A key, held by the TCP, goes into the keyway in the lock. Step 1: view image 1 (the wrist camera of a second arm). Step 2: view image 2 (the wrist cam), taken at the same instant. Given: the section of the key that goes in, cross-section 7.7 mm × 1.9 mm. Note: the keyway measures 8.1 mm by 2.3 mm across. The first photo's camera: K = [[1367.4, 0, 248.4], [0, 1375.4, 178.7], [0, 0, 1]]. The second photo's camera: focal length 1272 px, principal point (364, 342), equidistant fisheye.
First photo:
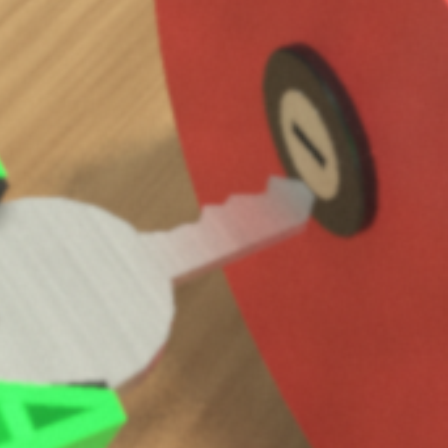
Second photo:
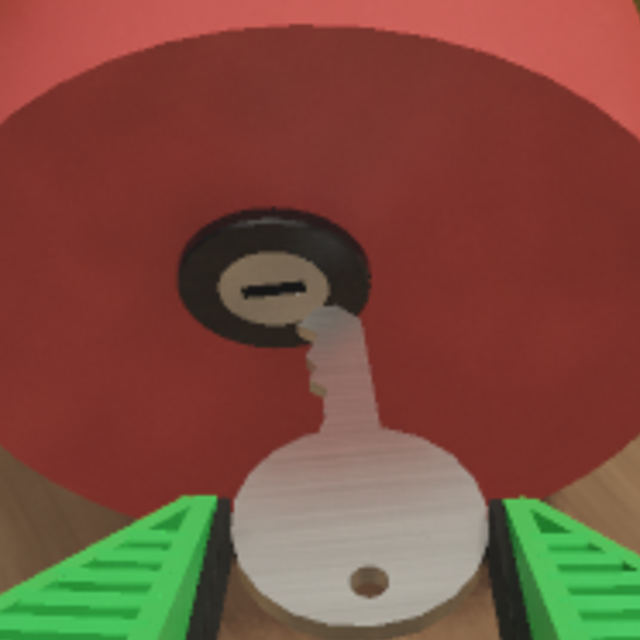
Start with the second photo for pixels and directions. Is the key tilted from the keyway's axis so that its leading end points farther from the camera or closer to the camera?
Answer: Farther
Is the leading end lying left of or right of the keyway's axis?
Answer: Right
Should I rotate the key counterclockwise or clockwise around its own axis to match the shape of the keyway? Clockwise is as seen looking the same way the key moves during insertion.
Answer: Counterclockwise
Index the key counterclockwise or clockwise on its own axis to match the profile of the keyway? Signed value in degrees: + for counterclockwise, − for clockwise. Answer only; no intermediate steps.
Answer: 8
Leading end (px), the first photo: (307, 194)
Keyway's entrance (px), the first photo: (308, 144)
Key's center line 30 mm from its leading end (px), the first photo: (82, 287)
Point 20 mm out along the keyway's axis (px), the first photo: (159, 204)
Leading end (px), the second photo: (326, 311)
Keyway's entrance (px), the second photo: (273, 289)
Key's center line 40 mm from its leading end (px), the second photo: (366, 571)
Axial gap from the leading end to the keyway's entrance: 4.0 mm
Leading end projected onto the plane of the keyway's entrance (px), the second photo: (326, 287)
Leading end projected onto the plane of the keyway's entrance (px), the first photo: (336, 182)
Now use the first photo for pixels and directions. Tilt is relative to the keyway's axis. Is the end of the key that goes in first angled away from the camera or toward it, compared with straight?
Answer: away
